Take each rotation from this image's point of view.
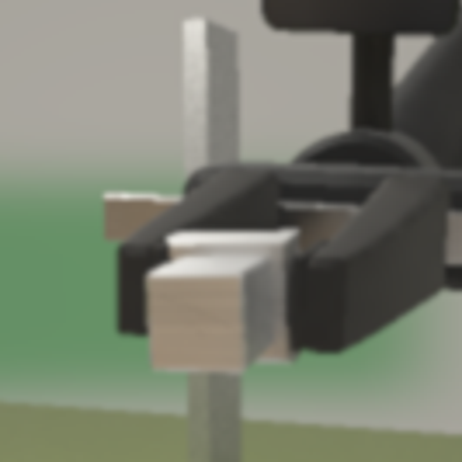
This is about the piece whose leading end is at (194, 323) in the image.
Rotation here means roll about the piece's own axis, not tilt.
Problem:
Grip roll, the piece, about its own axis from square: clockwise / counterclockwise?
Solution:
counterclockwise
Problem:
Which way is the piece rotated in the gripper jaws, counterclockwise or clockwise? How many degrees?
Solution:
counterclockwise, 4 deg
